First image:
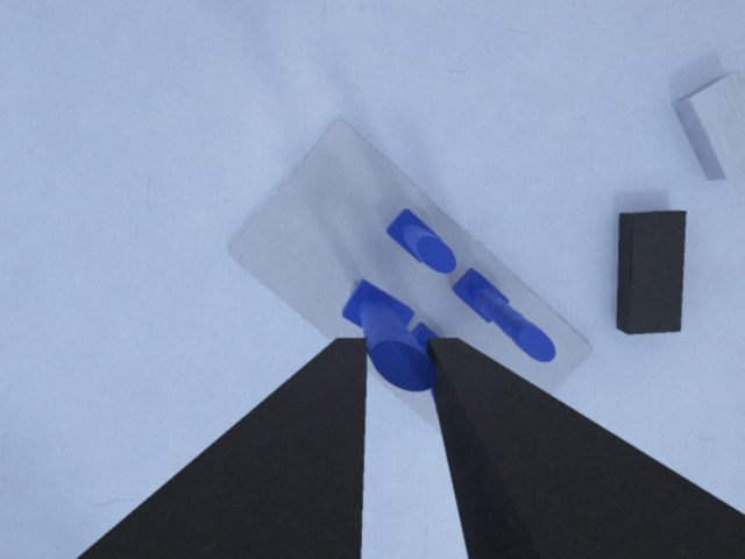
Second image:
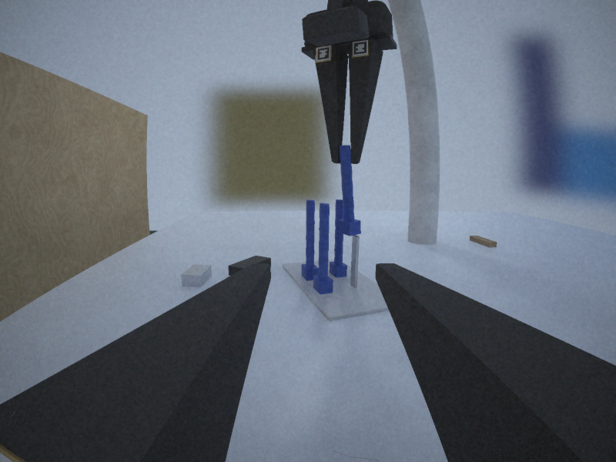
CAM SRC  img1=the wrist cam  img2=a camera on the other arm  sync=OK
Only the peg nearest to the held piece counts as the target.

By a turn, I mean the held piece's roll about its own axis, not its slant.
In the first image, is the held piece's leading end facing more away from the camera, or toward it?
Away

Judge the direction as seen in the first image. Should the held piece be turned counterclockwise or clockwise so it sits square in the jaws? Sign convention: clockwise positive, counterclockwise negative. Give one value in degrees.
-32

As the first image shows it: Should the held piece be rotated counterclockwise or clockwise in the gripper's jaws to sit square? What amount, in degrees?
32 degrees counterclockwise
